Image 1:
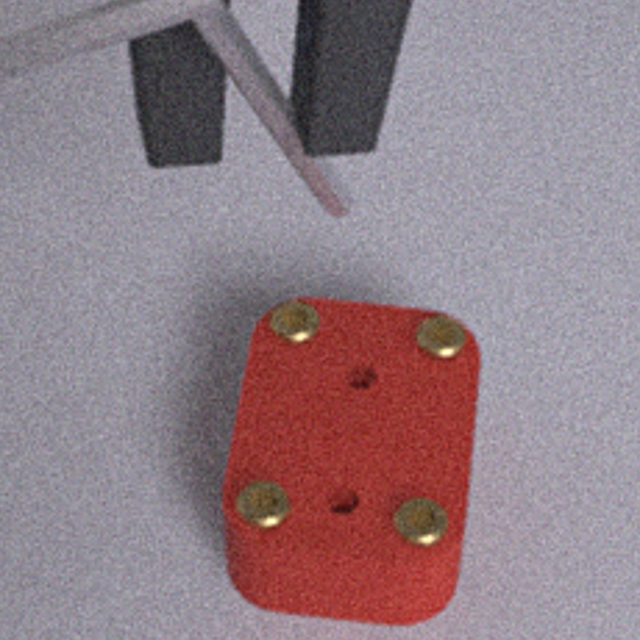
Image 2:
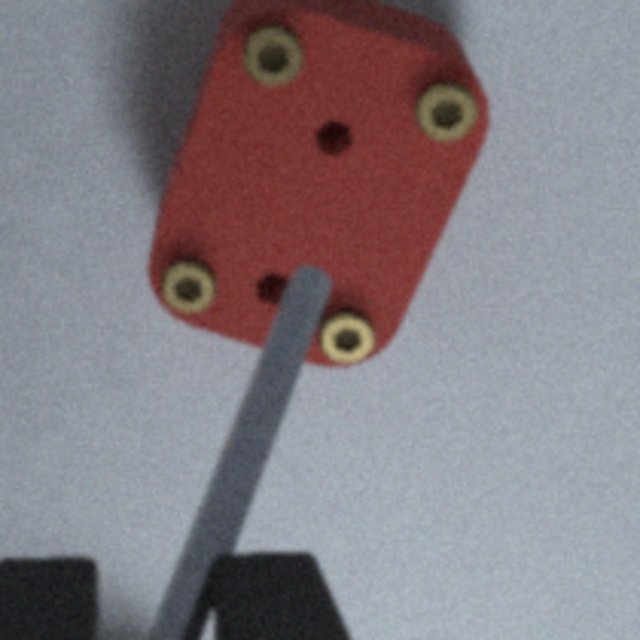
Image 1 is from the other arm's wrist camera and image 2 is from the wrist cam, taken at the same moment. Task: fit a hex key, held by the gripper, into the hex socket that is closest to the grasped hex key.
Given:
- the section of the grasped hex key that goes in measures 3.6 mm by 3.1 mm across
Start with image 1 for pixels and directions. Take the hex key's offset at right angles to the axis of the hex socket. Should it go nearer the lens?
No
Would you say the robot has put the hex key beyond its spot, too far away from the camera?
No
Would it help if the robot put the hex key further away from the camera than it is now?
Yes
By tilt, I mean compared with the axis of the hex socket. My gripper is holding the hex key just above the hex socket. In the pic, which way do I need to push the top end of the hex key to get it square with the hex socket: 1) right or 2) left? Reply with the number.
1
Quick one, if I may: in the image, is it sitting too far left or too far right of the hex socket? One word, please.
left
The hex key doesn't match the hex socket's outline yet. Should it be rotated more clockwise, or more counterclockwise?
It should be rotated more clockwise.
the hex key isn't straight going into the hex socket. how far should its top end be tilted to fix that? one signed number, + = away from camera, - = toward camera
+26°
